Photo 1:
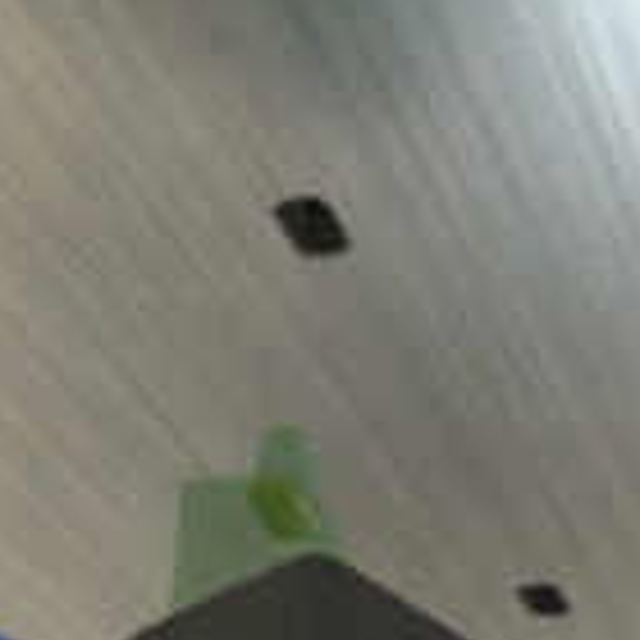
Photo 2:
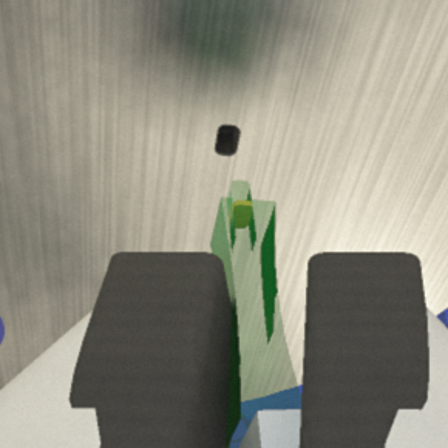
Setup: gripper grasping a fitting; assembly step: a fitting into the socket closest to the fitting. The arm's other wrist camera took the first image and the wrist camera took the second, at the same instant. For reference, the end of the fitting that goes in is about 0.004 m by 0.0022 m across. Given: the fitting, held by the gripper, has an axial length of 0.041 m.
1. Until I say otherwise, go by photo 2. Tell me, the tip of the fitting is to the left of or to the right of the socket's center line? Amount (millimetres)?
Right, 1 mm
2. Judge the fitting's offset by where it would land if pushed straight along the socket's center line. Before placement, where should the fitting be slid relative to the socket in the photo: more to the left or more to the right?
It should be slid more to the left.
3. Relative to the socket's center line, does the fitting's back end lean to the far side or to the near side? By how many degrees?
Far side, 8°
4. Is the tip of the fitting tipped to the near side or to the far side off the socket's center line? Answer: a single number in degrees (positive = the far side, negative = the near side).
-8
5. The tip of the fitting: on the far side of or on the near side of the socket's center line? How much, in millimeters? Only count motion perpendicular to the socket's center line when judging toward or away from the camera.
Near side, 1 mm
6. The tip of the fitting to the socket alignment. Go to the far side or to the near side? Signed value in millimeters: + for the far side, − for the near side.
1
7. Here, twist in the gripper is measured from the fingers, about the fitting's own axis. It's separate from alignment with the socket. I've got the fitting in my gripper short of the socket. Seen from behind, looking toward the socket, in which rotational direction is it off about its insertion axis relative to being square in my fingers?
Clockwise
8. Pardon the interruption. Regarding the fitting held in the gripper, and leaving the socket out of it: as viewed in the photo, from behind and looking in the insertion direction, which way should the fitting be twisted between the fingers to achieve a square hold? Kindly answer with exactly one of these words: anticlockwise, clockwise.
anticlockwise
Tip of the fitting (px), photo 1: [294, 451]
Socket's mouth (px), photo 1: [312, 228]
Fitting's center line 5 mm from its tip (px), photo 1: [273, 537]
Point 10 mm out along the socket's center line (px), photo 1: [292, 403]
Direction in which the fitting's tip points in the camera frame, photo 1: [0.25, -0.83, 0.50]
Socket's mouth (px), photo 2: [227, 140]
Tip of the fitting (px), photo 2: [238, 191]
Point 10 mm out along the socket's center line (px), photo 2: [232, 192]
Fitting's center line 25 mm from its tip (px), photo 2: [260, 395]
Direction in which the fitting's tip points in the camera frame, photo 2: [-0.16, -0.85, 0.50]
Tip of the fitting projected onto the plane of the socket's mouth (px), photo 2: [231, 131]
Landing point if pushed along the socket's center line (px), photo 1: [317, 247]
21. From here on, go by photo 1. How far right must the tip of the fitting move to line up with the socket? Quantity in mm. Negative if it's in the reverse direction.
0
